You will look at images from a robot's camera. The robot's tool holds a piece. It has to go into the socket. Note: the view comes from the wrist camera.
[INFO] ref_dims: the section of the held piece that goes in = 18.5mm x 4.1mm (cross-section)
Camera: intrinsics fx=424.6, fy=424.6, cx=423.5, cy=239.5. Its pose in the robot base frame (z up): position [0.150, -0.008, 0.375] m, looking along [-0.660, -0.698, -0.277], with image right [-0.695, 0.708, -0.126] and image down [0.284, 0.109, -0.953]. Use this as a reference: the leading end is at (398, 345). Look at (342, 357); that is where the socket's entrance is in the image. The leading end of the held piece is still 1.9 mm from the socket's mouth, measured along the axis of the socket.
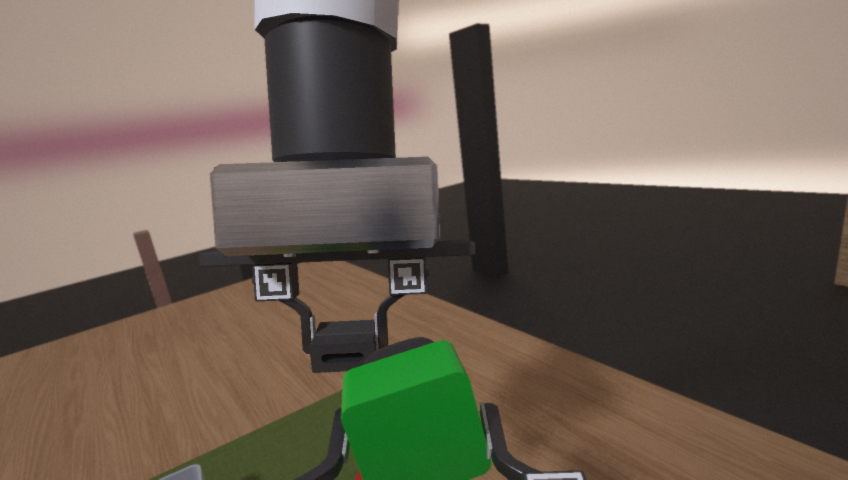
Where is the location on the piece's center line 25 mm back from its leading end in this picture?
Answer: (405, 375)

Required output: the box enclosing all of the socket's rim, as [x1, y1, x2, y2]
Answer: [321, 352, 364, 363]

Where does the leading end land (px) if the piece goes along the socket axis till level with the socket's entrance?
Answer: (398, 343)

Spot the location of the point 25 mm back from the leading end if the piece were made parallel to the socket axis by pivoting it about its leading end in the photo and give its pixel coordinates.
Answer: (397, 378)

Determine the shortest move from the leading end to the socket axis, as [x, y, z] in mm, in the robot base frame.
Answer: [18.6, -17.6, -3.6]

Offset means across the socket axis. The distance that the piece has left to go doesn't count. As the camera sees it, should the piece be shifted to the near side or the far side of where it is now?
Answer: the far side

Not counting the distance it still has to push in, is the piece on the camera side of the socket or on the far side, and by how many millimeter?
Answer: On the camera side, 11.0 mm.

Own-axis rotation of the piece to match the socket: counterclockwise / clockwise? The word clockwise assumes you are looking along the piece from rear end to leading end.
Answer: Clockwise

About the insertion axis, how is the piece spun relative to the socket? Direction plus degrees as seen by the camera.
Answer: CCW 13°

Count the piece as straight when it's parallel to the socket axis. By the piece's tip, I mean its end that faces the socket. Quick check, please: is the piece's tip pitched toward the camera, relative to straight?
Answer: No

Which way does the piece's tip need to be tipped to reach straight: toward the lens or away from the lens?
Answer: Toward the lens, by 4°.

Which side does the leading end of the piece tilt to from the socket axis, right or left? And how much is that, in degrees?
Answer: 7° left

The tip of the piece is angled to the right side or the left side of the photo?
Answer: It is angled to the left side.

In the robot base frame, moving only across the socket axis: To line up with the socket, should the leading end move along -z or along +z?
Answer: -z

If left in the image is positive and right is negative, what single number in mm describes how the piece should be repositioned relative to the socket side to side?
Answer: +23.3 mm

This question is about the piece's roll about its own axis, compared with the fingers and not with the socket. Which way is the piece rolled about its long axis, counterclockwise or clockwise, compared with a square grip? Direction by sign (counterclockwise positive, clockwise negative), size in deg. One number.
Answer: 14

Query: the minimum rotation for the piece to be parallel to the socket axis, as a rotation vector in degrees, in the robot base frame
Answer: [-1, 1, -7]
